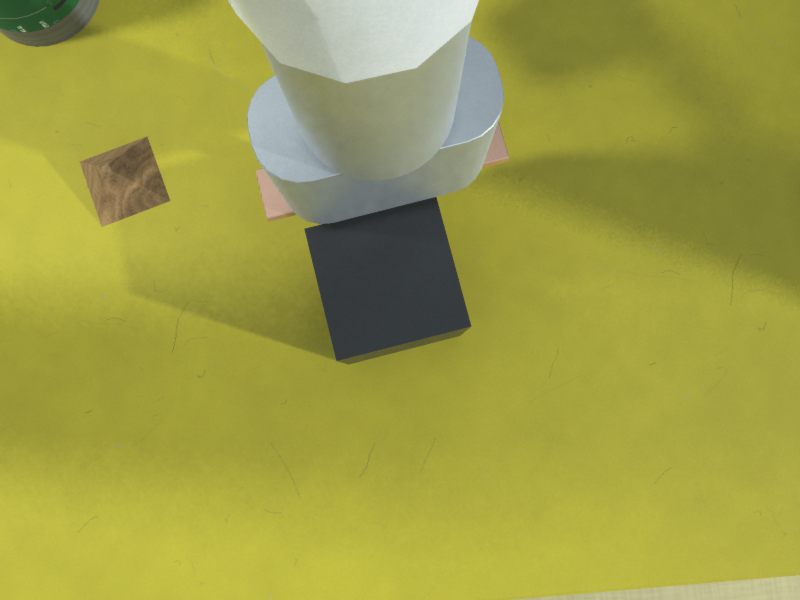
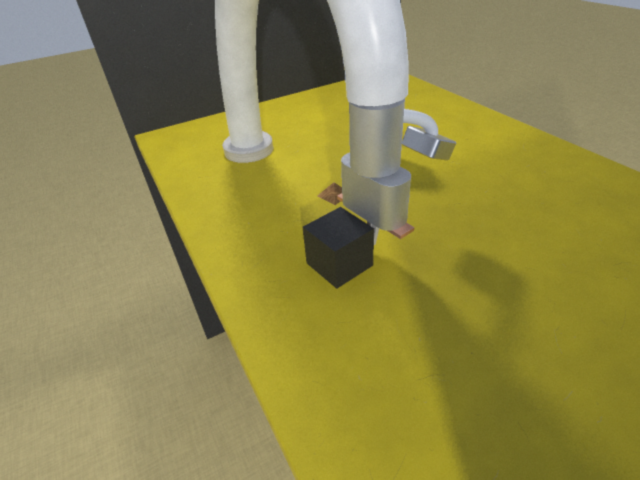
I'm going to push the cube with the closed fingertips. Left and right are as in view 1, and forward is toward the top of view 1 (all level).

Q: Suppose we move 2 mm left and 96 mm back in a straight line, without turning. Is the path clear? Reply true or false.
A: false
